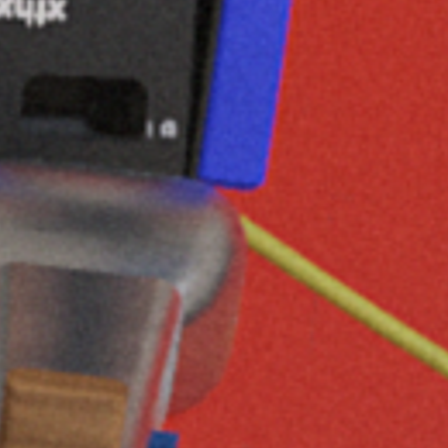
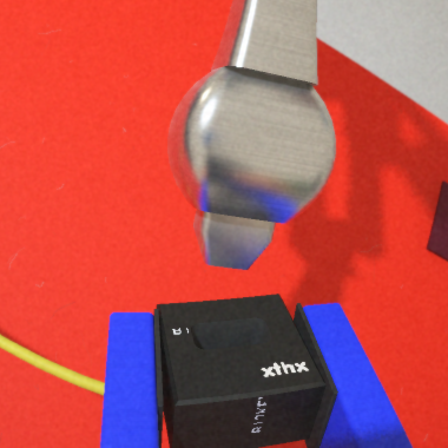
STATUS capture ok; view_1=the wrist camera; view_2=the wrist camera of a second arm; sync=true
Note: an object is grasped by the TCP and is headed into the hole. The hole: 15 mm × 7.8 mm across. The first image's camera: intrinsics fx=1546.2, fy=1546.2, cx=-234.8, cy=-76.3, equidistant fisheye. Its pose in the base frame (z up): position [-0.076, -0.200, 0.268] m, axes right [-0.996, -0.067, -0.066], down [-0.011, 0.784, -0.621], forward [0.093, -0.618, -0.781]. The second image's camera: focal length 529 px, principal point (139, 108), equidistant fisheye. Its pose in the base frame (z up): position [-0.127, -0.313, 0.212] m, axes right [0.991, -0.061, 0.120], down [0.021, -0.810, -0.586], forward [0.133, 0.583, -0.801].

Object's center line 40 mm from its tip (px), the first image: (72, 378)
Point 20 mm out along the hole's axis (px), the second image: (241, 245)
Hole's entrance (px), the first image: (84, 109)
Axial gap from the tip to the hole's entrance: 11.4 mm
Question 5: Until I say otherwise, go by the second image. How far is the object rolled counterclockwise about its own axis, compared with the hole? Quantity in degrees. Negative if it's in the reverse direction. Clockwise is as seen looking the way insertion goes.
-1
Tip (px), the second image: (225, 264)
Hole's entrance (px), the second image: (231, 333)
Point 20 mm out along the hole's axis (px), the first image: (117, 129)
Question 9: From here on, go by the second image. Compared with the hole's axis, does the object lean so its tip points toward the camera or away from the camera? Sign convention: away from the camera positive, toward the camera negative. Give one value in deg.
-20
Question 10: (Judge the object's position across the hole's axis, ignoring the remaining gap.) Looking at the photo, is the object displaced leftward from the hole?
Yes
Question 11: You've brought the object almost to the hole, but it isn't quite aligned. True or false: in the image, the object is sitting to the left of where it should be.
True
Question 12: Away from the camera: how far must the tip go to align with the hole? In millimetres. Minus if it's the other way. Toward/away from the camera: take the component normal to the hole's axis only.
-6.6
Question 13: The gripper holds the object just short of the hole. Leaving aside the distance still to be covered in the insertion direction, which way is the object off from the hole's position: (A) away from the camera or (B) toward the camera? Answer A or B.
A
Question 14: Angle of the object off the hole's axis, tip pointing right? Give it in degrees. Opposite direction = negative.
-7
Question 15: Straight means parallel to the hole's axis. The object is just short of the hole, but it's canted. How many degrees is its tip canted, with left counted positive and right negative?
+7°
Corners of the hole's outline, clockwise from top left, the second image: (189, 323), (263, 316), (274, 341), (196, 350)
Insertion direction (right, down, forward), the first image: [0.04, 0.01, 1.00]
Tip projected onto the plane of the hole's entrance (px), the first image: (84, 169)
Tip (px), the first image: (102, 184)
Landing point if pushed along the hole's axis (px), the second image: (221, 311)
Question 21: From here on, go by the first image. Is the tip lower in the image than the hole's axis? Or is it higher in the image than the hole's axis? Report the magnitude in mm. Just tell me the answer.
Lower, 7.1 mm
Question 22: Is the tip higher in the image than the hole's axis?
No
